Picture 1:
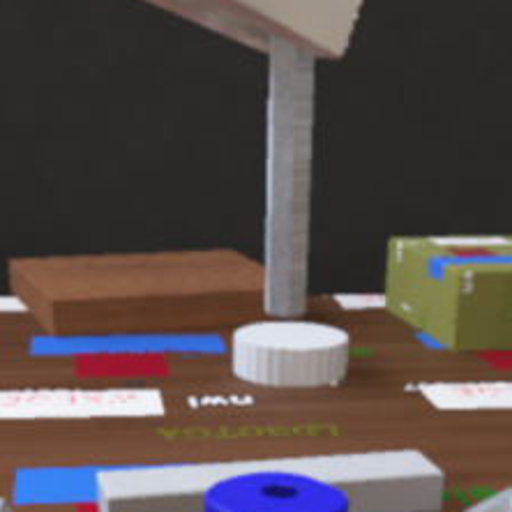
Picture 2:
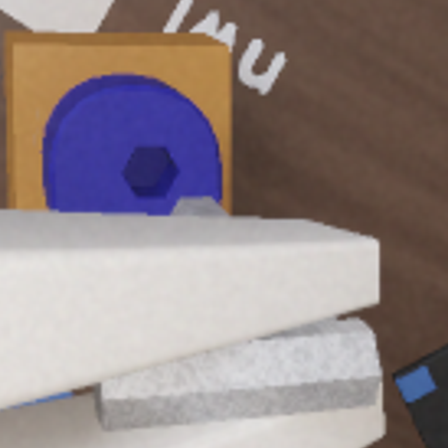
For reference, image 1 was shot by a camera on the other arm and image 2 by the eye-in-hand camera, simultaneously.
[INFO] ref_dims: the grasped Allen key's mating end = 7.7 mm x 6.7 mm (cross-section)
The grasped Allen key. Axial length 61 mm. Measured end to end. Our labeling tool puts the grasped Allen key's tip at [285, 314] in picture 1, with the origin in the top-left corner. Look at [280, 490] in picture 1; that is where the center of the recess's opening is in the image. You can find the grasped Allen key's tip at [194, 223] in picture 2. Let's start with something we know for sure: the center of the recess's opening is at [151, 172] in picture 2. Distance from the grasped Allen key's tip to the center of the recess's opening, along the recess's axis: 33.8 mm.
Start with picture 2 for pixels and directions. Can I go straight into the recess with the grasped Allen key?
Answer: Yes. It's lined up and straight, so slide it straight in.
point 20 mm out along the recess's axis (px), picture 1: [283, 389]
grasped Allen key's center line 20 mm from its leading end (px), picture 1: [288, 195]
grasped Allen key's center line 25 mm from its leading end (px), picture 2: [240, 274]
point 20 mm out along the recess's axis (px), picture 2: [175, 201]
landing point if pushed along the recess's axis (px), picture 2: [150, 172]
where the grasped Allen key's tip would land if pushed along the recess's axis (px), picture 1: [280, 491]
